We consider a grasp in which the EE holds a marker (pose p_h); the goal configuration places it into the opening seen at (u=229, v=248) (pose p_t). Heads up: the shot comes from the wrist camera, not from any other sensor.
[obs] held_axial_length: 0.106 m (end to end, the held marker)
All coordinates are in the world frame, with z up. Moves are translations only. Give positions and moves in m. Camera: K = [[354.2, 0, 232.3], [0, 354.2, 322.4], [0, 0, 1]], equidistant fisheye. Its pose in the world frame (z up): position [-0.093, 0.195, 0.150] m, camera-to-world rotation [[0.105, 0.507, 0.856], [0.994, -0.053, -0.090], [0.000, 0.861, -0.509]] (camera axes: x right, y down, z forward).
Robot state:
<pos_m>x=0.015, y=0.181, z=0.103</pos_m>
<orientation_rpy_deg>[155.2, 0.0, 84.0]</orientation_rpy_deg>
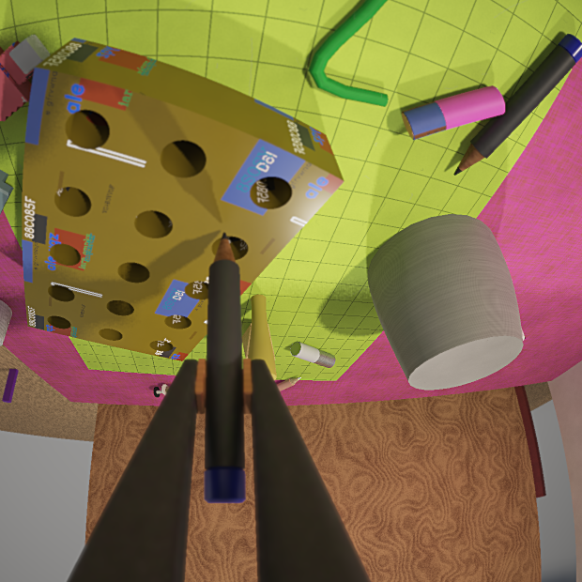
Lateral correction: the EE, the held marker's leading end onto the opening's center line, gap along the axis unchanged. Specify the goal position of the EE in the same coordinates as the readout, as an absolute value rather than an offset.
x=0.029, y=0.182, z=0.103
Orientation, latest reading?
[155.2, 0.0, 84.0]
